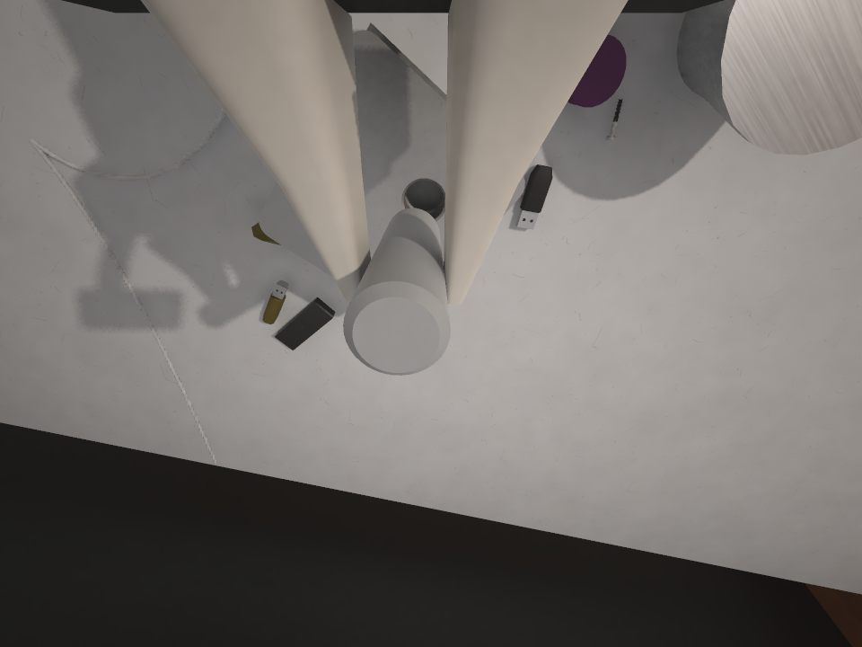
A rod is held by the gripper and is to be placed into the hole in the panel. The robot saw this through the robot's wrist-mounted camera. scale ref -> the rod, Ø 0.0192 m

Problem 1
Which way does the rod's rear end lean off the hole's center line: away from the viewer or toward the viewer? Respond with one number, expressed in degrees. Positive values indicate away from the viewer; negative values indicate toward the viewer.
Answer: -7

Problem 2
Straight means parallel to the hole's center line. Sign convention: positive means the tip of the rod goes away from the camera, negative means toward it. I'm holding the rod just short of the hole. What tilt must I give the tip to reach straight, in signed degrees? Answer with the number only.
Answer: -7

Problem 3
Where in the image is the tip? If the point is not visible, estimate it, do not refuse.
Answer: (413, 234)

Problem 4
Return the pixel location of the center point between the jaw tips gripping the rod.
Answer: (406, 291)

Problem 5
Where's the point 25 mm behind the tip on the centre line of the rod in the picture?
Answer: (410, 253)

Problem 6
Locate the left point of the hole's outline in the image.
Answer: (403, 200)

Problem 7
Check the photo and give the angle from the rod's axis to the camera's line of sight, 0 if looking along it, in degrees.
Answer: 13

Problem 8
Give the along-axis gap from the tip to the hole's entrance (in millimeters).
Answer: 42

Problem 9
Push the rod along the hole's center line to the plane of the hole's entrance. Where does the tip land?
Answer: (417, 202)

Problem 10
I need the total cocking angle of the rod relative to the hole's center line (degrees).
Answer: 7
